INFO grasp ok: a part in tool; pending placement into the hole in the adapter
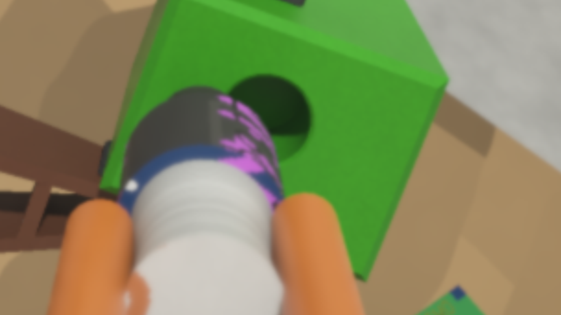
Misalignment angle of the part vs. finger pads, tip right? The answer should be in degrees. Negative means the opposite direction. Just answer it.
0
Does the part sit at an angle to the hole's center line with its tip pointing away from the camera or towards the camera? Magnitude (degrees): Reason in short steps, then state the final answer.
If it were straight, the part would be seen about 19° from end-on
It's seen about 19° from end-on
Its back end leans 19 - 19 = 0°
Final answer: 0°
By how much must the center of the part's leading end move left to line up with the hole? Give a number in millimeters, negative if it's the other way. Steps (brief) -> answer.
Tip at [199, 126], hole at [264, 121]
Gap along the axis ≈ 1.2 mm
Pushed straight in, it lands at [199, 123]
Its miss has a component of 65.3 px left
Scale that way ≈ 8.1 px/mm
Offset = 65.3 / 8.1 = 8.1 mm
Final answer: -8.1
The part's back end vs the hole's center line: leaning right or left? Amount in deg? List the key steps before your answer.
Tip at [199, 126]
30 mm back along its center line: [201, 223]
If it were straight, that would be at [191, 223]
The difference has a component of 10.1 px right
At about 9.96 px/mm, that's 10.1 / 9.96 = 1.0 mm
Its back end leans asin(1.0 / 30) = 2° that way, so its tip points left
Final answer: right, 2°
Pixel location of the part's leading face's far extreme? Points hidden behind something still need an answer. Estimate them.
[199, 166]
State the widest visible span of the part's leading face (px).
84 px
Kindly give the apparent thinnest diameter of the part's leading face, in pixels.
80 px
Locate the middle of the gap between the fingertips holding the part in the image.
[202, 249]
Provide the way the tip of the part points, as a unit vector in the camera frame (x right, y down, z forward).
[-0.02, -0.16, 0.99]
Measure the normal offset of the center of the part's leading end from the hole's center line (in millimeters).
8.1 mm
